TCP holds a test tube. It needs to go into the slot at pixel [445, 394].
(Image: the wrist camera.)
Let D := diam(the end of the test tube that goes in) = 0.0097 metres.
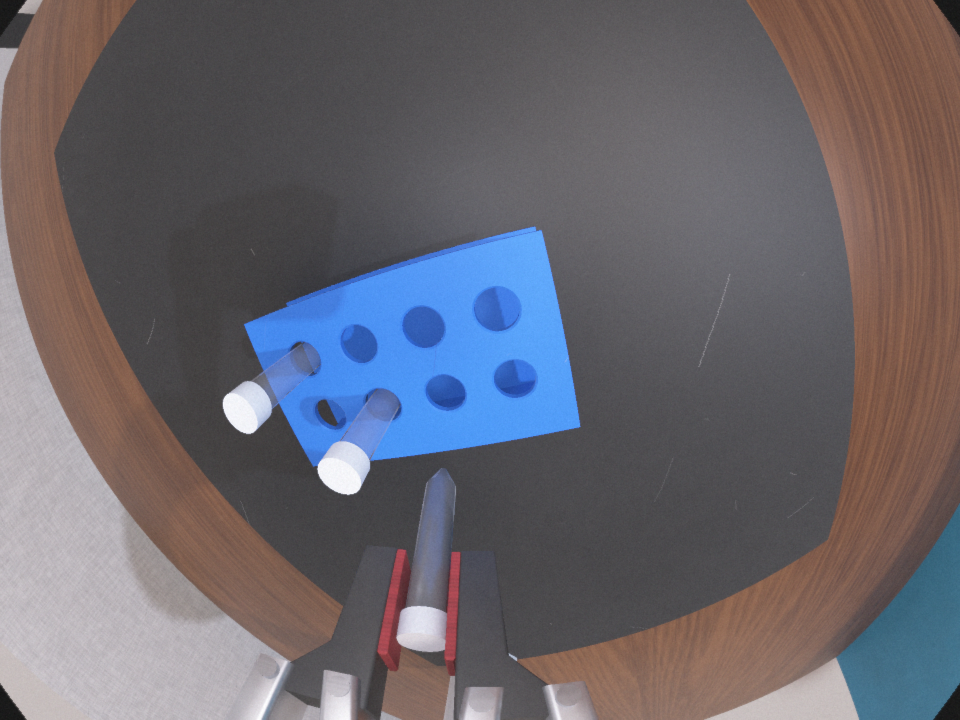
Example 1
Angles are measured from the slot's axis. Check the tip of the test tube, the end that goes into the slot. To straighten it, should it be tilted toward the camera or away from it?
Toward the camera

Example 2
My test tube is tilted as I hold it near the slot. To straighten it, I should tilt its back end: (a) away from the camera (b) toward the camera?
a

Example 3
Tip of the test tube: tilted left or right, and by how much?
Left by 5°

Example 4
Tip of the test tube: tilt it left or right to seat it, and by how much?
Right by 5°

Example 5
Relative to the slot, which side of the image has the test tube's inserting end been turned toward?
Left

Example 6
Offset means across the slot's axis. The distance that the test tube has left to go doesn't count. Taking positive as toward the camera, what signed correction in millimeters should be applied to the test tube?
+28 mm
